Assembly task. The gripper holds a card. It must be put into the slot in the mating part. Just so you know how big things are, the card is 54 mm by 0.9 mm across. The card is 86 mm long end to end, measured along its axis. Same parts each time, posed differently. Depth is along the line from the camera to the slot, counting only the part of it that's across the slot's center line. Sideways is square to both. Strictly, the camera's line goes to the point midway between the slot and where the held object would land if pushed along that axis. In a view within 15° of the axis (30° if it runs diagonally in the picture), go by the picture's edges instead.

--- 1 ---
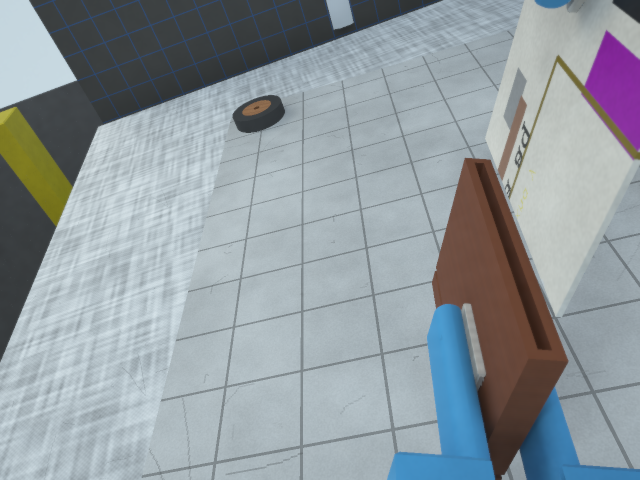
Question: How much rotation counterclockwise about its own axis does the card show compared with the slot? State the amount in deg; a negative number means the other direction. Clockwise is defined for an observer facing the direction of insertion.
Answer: 0.0

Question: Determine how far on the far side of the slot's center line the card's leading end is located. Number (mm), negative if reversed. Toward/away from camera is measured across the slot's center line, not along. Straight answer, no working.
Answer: 0.0

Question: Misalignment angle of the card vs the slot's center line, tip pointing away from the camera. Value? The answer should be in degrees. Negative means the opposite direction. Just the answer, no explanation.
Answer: 0.0

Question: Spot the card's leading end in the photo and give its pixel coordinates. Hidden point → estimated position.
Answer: [515, 209]

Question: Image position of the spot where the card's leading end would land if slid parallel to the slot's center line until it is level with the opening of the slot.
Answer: [505, 237]

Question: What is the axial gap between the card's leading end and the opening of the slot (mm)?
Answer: 6.6 mm

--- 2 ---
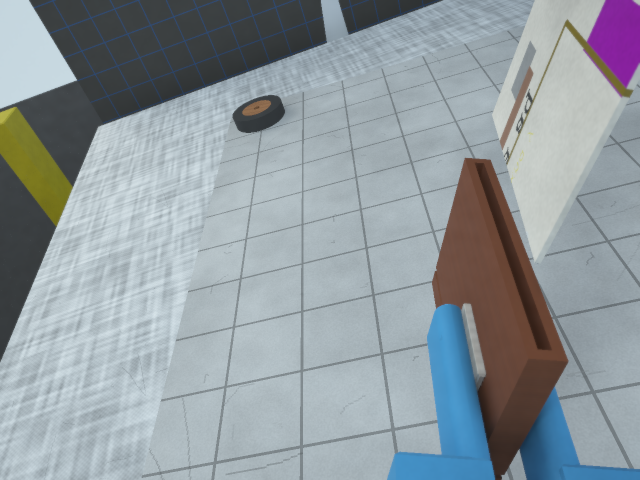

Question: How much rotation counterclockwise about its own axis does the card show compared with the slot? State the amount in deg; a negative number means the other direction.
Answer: -5.2

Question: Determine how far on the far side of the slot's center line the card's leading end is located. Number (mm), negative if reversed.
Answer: 6.0

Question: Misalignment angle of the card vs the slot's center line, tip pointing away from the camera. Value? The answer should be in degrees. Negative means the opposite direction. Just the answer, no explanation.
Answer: -3.2

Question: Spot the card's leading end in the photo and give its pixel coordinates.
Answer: [510, 174]

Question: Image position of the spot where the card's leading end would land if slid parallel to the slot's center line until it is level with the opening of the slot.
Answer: [496, 216]

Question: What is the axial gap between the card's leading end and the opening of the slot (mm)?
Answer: 10.2 mm

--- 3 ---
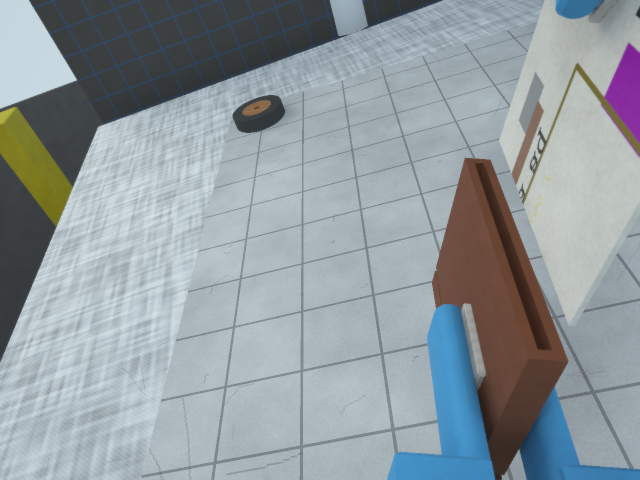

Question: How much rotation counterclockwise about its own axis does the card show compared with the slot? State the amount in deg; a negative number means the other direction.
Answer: -0.8

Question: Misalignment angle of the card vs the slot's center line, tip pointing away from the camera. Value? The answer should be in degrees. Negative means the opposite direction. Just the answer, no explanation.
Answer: 1.0

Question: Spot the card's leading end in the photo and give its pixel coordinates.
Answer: [528, 215]

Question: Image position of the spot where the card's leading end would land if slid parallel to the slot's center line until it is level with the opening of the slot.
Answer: [519, 238]

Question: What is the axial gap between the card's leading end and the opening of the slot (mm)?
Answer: 5.8 mm

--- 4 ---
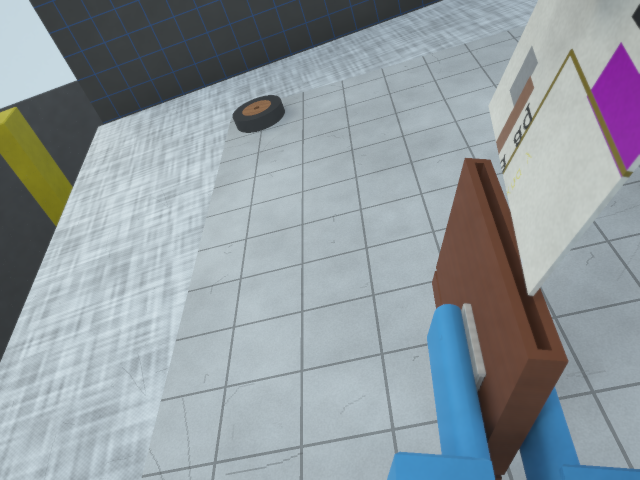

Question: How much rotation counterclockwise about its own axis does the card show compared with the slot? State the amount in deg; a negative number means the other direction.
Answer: -1.3

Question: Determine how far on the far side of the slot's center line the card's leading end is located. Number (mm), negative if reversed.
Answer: 8.0

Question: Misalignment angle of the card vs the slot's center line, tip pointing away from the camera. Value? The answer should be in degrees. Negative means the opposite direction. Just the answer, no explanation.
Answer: 6.3

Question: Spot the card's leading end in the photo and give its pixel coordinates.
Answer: [506, 185]

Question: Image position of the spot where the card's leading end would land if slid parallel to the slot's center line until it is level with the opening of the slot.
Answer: [498, 211]

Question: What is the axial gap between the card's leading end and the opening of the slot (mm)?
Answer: 6.4 mm

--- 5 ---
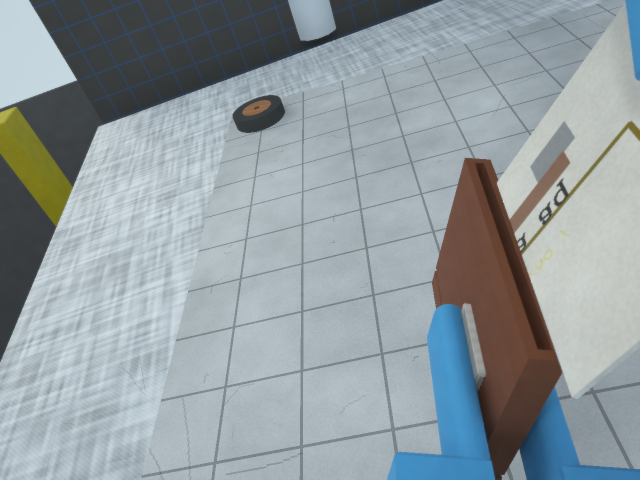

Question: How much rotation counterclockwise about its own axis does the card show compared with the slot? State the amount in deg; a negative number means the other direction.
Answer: -1.8

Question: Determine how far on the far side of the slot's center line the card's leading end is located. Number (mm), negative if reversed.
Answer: -10.5

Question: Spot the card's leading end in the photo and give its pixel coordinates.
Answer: [527, 267]

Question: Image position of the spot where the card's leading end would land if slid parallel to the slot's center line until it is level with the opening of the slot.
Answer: [522, 279]

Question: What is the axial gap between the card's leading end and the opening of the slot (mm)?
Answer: 2.9 mm

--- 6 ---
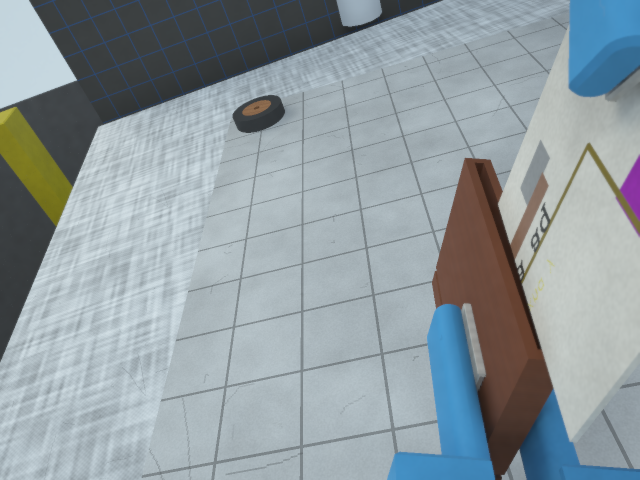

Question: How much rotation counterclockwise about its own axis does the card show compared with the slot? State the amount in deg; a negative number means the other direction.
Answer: -2.1

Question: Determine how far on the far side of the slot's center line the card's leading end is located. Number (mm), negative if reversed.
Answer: -14.7

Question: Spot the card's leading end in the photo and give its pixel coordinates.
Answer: [527, 296]

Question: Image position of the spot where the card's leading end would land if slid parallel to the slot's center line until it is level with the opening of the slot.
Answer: [527, 297]

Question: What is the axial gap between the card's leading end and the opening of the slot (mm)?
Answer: 0.2 mm
